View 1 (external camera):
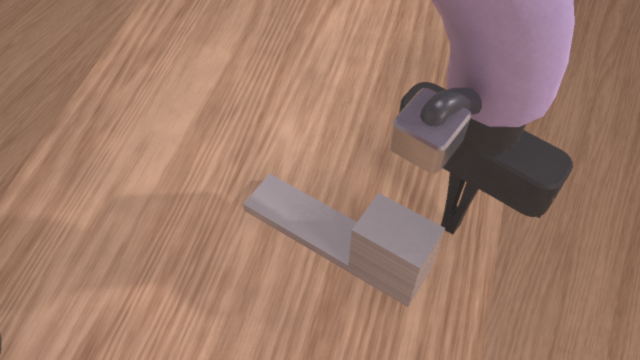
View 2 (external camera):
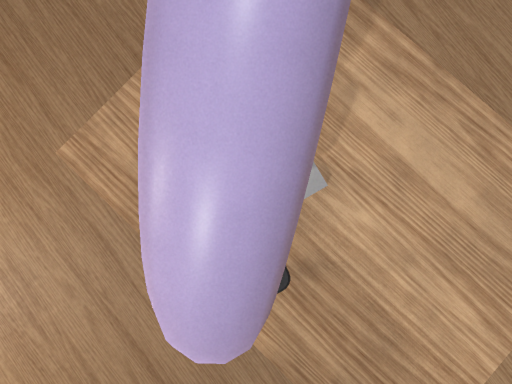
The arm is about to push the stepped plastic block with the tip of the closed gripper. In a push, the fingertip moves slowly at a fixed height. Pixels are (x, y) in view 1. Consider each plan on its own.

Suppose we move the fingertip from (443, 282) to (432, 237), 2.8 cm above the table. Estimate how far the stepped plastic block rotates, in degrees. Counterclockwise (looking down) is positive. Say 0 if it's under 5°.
16

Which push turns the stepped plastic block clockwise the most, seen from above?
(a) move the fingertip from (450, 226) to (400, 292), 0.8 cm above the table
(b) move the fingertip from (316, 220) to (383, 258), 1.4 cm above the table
(a)
